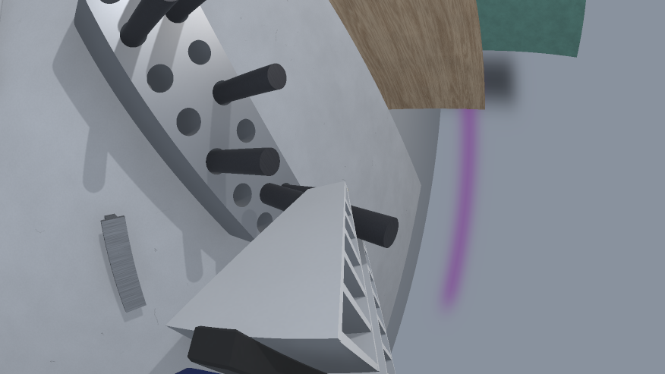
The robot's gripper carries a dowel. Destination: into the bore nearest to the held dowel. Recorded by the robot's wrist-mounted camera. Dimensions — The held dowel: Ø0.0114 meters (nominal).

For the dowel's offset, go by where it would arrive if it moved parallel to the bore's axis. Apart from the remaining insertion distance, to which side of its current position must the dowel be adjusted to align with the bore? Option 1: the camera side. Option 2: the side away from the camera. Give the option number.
1
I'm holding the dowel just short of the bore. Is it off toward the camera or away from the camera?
It's off away from the camera.
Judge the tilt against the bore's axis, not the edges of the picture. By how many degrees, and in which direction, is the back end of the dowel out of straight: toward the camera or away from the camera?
5°, toward the camera
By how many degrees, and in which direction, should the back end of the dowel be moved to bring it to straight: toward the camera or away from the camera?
5°, away from the camera
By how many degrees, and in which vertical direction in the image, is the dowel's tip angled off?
7° up
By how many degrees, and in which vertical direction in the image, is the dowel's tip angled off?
7° up
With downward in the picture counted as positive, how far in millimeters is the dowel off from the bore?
-2.8 mm
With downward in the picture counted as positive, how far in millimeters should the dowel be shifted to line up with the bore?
+2.8 mm
